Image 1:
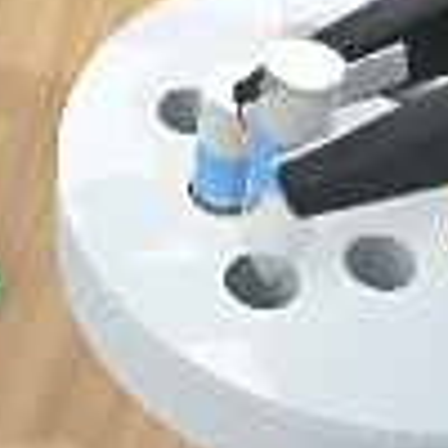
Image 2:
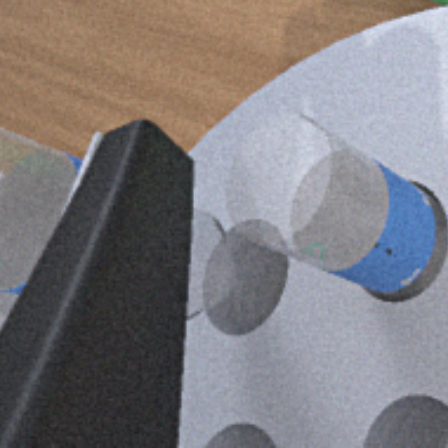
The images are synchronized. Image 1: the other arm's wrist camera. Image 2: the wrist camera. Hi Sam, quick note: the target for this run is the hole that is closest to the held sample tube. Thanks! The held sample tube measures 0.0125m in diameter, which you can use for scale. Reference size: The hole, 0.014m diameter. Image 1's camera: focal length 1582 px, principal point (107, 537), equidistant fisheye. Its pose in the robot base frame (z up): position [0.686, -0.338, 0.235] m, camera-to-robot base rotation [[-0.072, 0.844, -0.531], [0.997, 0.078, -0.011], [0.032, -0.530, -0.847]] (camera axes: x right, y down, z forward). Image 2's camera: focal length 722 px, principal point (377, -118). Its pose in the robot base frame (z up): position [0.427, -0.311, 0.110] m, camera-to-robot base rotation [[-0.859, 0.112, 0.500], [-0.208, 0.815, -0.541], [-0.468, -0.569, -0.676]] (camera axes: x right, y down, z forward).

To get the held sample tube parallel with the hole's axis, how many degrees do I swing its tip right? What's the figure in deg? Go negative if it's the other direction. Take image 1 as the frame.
0
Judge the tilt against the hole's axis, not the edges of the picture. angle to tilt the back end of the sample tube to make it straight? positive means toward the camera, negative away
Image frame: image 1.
+3°
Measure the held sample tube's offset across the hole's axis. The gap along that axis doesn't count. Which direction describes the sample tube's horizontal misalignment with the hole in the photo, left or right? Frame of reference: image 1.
Right
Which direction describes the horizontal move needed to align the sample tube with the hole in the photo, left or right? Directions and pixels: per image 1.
Left
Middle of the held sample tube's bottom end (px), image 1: (268, 275)
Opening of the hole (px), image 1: (262, 280)
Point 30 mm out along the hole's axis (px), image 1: (281, 161)
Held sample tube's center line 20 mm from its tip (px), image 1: (283, 193)
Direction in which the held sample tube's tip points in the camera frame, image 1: [-0.05, 0.58, 0.82]
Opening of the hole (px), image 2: (244, 274)
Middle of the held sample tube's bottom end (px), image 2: (235, 280)
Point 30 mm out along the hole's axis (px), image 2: (76, 217)
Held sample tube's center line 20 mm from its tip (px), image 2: (135, 249)
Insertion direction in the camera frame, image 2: [0.47, 0.57, 0.68]
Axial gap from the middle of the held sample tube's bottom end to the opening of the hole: 0.15 cm
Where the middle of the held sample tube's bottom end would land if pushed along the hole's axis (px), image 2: (242, 282)
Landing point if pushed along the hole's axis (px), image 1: (267, 281)
